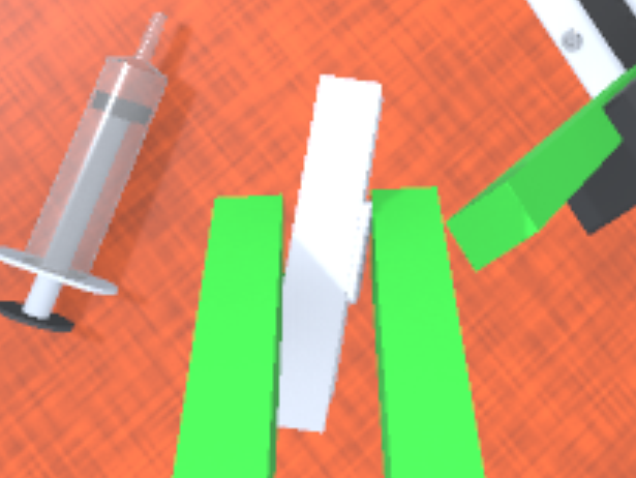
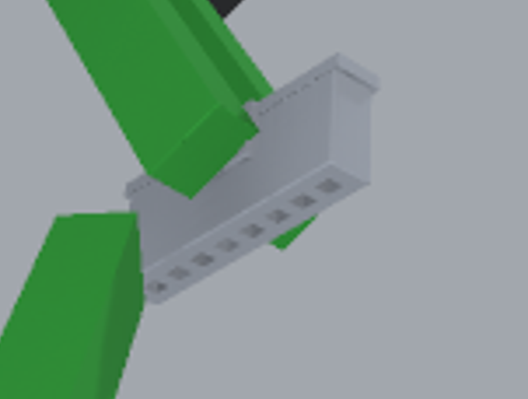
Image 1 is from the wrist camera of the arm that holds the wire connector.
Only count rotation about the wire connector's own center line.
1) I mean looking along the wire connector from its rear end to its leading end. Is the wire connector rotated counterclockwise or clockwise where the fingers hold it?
clockwise
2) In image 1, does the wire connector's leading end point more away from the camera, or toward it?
away
